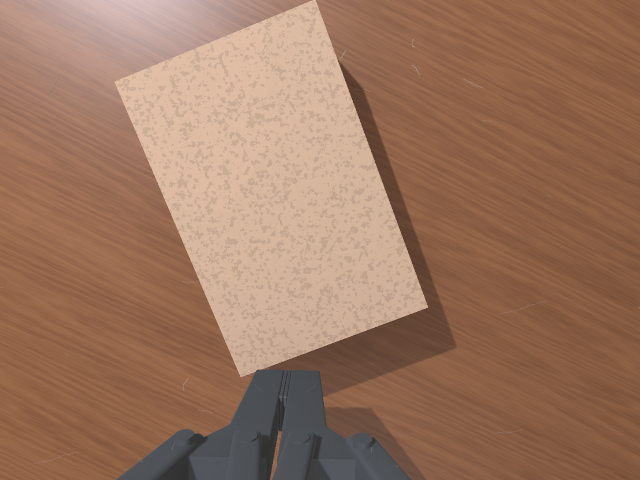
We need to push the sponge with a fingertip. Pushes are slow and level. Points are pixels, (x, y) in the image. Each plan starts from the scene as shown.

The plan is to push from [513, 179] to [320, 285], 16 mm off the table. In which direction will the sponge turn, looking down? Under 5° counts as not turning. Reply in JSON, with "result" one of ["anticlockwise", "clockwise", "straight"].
{"result": "clockwise"}

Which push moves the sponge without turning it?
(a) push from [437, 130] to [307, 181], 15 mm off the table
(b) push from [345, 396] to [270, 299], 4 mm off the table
(a)

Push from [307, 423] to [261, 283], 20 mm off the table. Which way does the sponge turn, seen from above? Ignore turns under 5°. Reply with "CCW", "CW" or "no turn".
CW

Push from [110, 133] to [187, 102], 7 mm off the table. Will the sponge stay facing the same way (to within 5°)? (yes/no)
no

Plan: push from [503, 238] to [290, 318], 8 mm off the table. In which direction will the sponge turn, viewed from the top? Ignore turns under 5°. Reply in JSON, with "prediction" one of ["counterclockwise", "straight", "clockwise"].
{"prediction": "clockwise"}

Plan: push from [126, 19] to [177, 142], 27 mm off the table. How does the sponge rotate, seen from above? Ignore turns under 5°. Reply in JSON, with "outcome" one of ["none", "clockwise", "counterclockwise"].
{"outcome": "counterclockwise"}

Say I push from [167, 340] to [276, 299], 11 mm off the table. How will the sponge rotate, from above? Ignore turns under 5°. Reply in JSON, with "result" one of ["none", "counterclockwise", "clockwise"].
{"result": "counterclockwise"}

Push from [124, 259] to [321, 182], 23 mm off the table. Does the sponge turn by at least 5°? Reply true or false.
false

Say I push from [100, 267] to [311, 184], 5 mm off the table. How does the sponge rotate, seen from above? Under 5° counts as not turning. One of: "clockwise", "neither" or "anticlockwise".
neither

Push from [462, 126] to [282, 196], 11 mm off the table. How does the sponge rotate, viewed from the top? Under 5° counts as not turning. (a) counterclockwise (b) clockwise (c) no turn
c

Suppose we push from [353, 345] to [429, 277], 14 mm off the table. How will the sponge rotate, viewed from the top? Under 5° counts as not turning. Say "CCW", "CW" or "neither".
CCW

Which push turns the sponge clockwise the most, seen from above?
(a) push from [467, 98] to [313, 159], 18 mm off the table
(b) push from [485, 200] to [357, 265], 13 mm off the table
(b)
